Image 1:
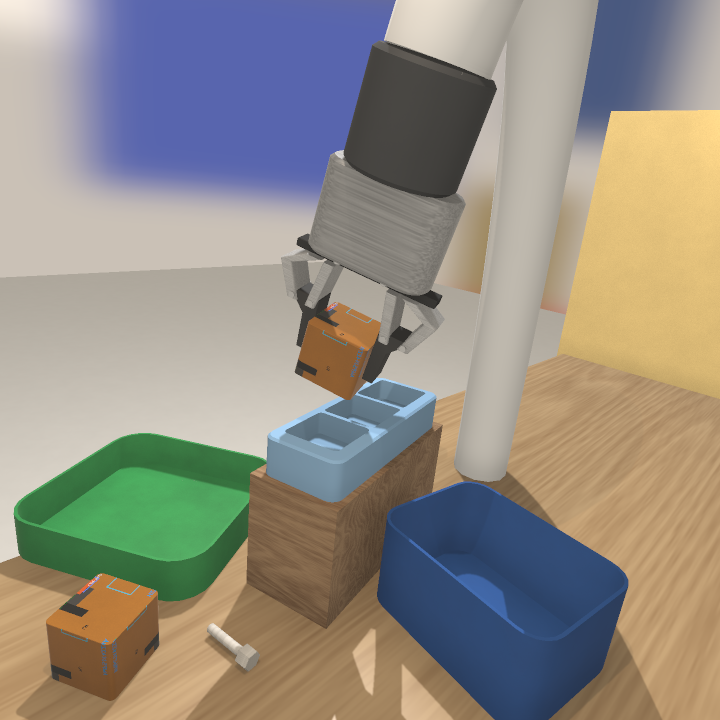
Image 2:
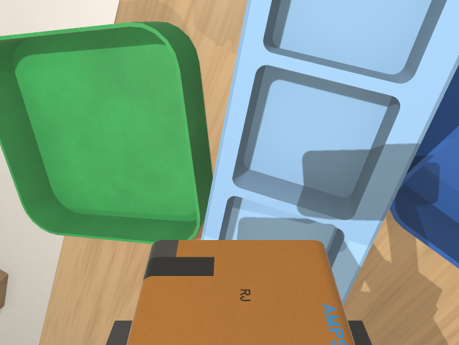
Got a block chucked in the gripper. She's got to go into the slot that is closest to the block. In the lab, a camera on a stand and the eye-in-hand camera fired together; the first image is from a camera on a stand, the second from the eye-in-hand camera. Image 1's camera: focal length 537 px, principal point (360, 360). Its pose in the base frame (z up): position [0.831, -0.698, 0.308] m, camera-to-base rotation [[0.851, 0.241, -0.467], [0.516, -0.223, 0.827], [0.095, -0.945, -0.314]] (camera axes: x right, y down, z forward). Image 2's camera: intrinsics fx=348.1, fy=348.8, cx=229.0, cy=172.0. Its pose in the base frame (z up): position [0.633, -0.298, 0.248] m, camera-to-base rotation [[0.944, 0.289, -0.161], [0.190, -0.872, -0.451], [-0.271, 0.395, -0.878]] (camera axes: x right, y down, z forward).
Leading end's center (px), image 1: (334, 373)
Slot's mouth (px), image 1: (327, 430)
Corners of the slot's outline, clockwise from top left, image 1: (282, 431), (320, 411), (371, 429), (336, 452)
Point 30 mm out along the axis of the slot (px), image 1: (331, 393)
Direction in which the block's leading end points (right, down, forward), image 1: [-0.29, 0.80, 0.53]
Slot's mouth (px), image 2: (271, 258)
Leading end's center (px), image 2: (237, 295)
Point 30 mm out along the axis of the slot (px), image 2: (256, 312)
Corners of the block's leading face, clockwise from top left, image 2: (149, 239), (326, 239), (305, 339), (167, 339)
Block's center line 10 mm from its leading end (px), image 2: (237, 326)
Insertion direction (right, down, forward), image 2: [0.27, -0.40, 0.88]
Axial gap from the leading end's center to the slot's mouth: 40.0 mm
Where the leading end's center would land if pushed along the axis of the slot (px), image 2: (262, 225)
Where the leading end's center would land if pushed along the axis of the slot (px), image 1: (330, 421)
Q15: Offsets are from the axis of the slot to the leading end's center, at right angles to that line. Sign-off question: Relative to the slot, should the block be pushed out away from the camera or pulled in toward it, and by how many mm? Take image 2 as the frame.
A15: Out away from the camera, 14.3 mm
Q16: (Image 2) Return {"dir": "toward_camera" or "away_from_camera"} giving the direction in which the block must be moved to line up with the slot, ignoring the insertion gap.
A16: {"dir": "away_from_camera"}
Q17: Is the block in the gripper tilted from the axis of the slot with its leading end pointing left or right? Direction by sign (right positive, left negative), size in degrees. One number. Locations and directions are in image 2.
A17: -17.1
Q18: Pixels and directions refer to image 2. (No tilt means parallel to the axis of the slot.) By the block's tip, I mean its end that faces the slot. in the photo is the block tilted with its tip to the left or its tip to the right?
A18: left
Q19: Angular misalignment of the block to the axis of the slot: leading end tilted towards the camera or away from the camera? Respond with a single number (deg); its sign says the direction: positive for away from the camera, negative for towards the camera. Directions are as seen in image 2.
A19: -6.5
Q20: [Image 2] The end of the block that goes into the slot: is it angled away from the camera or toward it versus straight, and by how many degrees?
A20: Toward the camera, 6.5°
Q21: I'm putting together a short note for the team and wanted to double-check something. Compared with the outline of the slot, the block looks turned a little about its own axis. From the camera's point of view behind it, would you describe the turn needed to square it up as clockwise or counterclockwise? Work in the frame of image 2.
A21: Clockwise
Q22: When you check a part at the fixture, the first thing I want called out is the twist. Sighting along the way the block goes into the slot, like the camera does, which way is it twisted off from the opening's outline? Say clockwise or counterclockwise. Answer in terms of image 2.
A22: counterclockwise
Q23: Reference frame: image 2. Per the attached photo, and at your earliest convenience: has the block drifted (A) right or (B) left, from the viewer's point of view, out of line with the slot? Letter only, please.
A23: B
